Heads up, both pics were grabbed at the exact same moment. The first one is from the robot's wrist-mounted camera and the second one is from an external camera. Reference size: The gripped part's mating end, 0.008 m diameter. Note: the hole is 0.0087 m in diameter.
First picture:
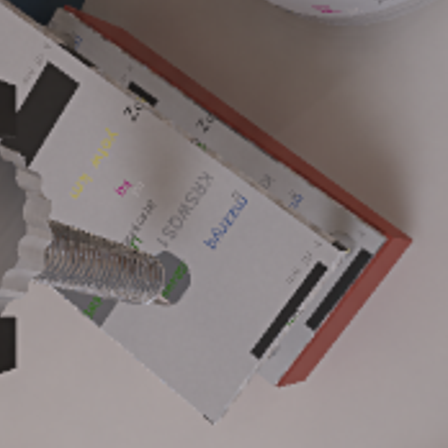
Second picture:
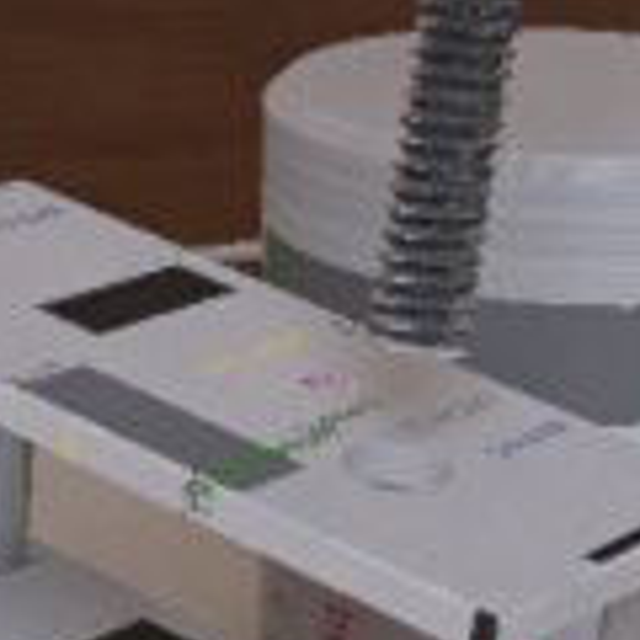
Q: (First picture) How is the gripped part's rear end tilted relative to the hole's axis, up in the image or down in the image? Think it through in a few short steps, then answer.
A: Tip at (142, 279)
30 mm back along its center line: (52, 253)
If it were straight, that would be at (47, 299)
The difference has a component of 43.4 px up in the image
At about 8.19 px/mm, that's 43.4 / 8.19 = 5.3 mm
Its rear end leans asin(5.3 / 30) = 10° that way, so its tip points down in the image
Final answer: Up
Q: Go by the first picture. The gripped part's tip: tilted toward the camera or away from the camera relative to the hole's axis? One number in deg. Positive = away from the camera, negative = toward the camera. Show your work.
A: Tip at (142, 279)
30 mm back along its center line: (52, 253)
If it were straight, that would be at (47, 299)
The difference has a component of 13.6 px toward the camera
At about 7.25 px/mm, that's 13.6 / 7.25 = 1.9 mm
Its rear end leans asin(1.9 / 30) = 4° that way, so its tip points away from the camera
Final answer: 4
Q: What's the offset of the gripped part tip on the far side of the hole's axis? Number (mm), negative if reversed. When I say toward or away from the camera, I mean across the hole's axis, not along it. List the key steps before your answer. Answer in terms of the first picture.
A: The first picture: tip at (142, 279), hole at (164, 278)
The second picture: tip at (416, 347), hole at (397, 467)
Let g be the gap along the axis, d the offset away from the first picture's camera, and s the offset downward in the first picture
s ≈ -0.7 mm
In the first picture it looks 3.2 mm out along the axis: 0.37 g + 0.93 d + 0.01 s = 3.2
In the second picture it looks 8.9 mm out along the axis: 0.91 g - 0.11 d - 0.4 s = 8.9
Solving: g = 9.4 mm, d = -0.3 mm
Final answer: -0.3
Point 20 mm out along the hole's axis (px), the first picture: (111, 290)
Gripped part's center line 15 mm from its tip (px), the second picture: (449, 142)
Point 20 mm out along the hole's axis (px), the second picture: (433, 214)
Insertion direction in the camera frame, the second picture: [-0.15, 0.85, 0.50]
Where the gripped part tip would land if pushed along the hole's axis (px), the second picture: (399, 463)
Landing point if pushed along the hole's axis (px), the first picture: (165, 273)
